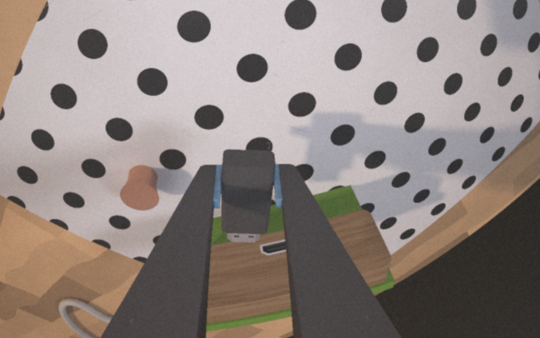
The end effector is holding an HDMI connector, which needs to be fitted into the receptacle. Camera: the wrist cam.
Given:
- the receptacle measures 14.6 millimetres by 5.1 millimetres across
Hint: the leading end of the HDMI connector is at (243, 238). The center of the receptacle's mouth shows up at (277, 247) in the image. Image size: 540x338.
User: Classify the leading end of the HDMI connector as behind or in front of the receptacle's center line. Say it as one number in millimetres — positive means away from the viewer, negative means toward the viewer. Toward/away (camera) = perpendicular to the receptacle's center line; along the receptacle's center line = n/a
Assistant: -3
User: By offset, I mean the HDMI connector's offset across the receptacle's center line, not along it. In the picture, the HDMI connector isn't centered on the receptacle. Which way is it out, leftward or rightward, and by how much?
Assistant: Leftward, 14 mm
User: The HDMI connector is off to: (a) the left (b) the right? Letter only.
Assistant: a
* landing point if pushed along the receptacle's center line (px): (251, 260)
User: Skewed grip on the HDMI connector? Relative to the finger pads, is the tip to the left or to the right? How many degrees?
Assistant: left, 3 degrees
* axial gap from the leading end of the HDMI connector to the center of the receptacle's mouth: 19 mm
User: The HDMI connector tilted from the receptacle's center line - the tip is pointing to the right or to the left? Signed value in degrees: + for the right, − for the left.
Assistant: -15
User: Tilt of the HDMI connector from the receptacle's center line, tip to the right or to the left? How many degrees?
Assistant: left, 15 degrees
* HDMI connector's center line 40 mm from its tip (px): (248, 168)
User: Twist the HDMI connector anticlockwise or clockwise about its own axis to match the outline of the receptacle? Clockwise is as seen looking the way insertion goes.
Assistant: anticlockwise
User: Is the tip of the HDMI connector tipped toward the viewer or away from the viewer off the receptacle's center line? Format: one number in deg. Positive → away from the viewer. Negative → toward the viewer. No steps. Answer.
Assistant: 0
